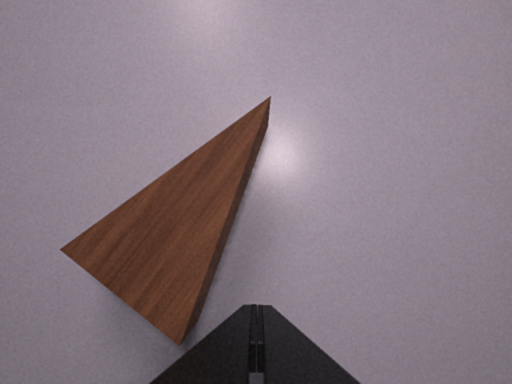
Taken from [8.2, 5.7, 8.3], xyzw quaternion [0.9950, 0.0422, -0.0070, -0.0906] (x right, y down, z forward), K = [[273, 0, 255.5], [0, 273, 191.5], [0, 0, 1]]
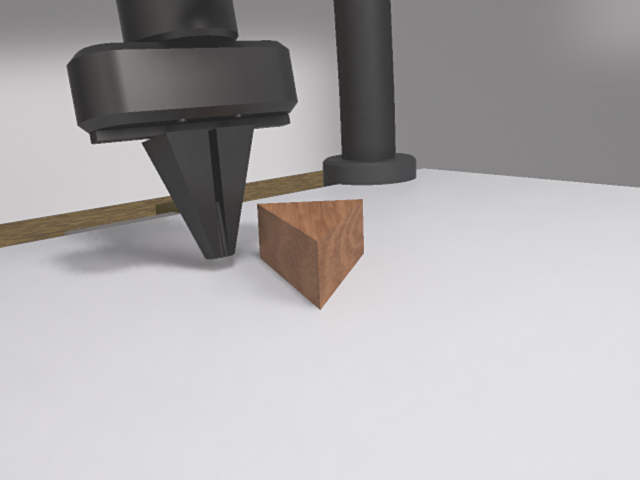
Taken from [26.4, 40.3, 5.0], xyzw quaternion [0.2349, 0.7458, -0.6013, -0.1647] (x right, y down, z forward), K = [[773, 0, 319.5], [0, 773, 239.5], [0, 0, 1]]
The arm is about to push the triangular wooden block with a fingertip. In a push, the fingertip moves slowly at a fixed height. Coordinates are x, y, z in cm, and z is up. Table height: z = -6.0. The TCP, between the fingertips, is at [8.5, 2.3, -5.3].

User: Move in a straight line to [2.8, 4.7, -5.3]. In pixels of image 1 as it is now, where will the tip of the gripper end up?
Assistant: [146, 251]

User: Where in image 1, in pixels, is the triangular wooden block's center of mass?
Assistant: [183, 225]

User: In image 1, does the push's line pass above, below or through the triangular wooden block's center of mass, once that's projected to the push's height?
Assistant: Below it

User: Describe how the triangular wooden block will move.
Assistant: It slides, and turns clockwise by about 50° (seen from above).
